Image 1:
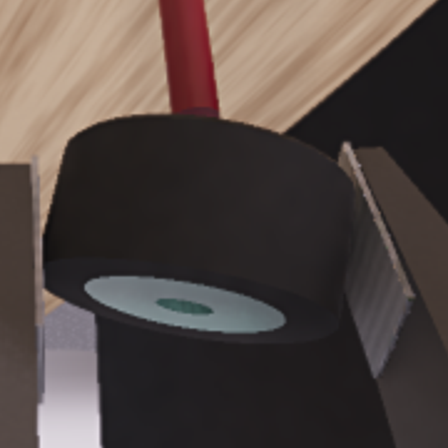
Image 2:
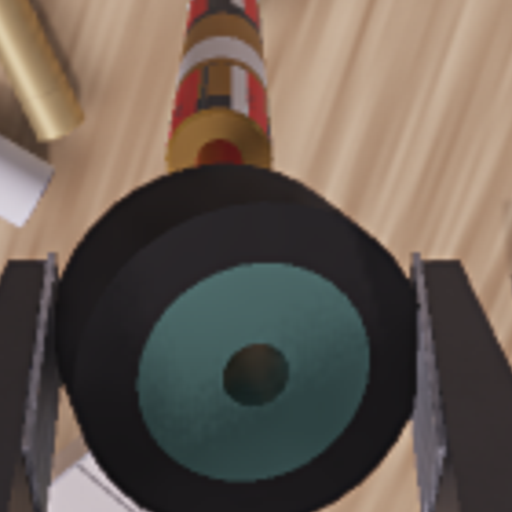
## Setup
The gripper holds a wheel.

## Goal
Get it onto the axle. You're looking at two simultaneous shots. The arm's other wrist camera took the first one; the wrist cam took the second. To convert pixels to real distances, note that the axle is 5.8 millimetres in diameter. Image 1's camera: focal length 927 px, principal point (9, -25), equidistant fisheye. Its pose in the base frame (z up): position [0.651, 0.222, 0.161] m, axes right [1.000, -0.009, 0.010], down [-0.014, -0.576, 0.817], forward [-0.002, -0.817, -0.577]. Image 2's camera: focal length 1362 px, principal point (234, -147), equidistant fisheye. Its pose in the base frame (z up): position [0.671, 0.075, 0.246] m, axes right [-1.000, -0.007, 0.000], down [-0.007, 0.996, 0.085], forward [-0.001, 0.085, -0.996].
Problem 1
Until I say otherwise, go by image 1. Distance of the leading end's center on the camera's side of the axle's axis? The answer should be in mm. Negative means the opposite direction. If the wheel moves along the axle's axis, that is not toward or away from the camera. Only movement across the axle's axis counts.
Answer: +3.0

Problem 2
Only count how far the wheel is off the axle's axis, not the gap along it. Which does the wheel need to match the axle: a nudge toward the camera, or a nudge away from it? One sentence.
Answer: It needs a nudge away from the camera.

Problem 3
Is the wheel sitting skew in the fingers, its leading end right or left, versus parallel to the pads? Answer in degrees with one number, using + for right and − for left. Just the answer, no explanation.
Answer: +15.1

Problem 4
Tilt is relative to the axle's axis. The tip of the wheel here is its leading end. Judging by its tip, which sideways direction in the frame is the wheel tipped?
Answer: Right
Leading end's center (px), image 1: (209, 174)
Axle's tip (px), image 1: (196, 118)
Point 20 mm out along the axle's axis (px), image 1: (214, 284)
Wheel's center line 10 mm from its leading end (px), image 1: (193, 262)
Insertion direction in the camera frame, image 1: [-0.01, -0.82, 0.58]
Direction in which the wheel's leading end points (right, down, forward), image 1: [0.25, -0.83, 0.50]
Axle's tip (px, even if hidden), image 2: (216, 257)
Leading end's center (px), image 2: (213, 318)
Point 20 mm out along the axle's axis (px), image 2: (213, 340)
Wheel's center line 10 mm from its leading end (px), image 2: (241, 355)
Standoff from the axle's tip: 8.4 mm
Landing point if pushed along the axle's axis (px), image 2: (215, 285)
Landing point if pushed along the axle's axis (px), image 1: (201, 105)

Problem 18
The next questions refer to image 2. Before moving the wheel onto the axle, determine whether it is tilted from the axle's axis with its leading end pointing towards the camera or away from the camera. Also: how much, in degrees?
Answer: Away, 4.3 degrees
